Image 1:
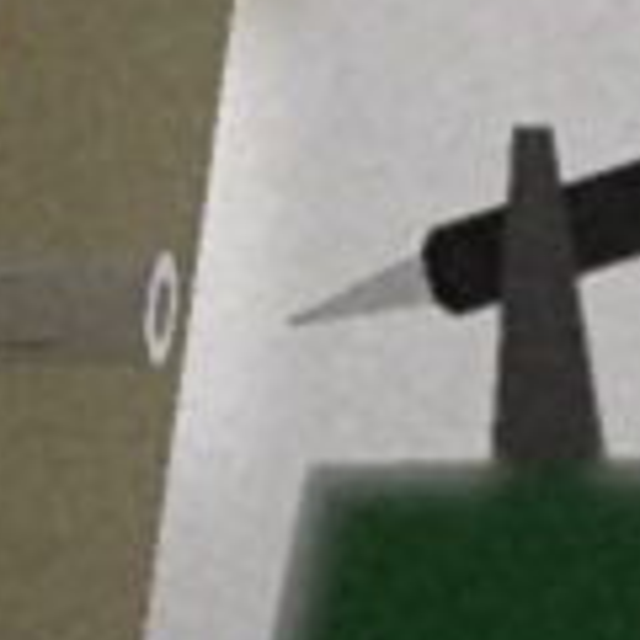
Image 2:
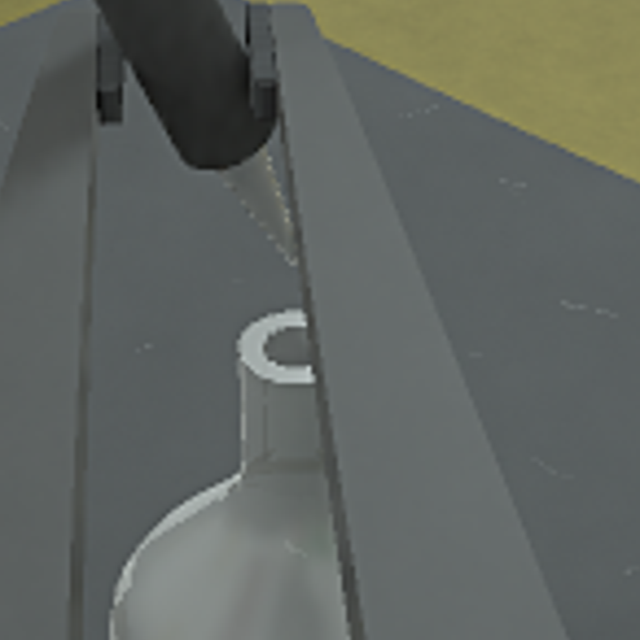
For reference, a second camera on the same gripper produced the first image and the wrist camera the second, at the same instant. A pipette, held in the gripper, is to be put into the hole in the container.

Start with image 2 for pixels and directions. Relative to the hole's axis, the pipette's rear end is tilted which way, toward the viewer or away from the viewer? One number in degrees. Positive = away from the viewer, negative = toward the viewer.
-4
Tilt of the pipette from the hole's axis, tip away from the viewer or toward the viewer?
away
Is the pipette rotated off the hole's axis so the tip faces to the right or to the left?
right
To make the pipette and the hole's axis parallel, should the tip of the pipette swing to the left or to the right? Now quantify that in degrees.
left, 21 degrees
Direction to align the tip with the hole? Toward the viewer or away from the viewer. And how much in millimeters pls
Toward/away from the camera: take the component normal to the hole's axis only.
away, 2.9 mm
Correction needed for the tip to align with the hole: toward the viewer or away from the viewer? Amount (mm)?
away, 2.9 mm
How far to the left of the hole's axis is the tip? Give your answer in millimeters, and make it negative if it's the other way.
-0.2
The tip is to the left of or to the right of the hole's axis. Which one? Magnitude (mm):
right, 0.2 mm
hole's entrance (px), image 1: (162, 308)
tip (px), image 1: (291, 322)
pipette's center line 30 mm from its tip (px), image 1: (565, 232)
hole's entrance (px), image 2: (295, 347)
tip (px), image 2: (296, 262)
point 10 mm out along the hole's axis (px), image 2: (295, 272)
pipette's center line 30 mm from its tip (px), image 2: (168, 22)
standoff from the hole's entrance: 13.6 mm
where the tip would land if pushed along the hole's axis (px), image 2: (297, 365)
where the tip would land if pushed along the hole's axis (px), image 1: (154, 324)
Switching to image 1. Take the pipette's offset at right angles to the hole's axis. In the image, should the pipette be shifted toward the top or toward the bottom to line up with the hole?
Toward the top
